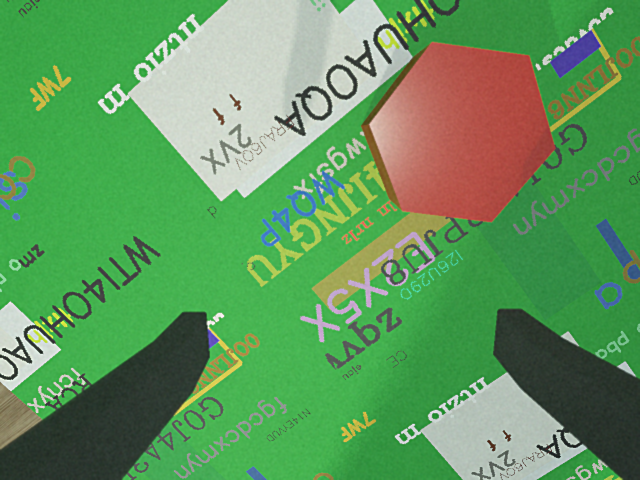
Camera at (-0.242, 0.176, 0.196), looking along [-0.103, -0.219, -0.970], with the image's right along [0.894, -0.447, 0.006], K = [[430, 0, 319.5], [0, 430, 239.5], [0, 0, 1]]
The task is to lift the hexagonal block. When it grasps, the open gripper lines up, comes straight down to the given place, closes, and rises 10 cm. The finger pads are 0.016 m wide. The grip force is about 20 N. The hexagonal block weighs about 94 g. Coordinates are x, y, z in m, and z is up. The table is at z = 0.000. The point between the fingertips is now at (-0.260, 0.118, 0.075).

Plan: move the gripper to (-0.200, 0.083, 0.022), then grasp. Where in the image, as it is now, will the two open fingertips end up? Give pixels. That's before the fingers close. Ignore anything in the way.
(401, 288) and (605, 286)

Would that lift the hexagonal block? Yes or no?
No

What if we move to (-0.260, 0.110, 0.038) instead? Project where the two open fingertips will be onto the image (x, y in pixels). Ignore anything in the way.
(242, 310) and (465, 307)

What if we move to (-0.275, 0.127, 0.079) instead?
(144, 337) and (442, 334)
